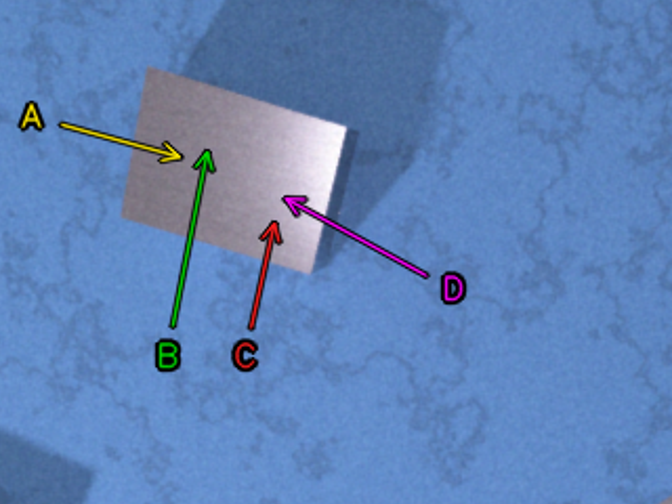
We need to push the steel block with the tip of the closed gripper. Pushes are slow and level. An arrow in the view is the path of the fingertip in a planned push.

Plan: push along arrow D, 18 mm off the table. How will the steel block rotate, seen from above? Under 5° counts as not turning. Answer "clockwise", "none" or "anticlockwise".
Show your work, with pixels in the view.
The push goes from [426, 275] to [286, 198].
In the view, it goes mostly left.
The center of mass is at [243, 173]. Projected to the push's height, it's at [237, 173].
The push's line passes through the center of mass.
Pushing left, through the center of mass, slides it with almost no turn.
Answer: none
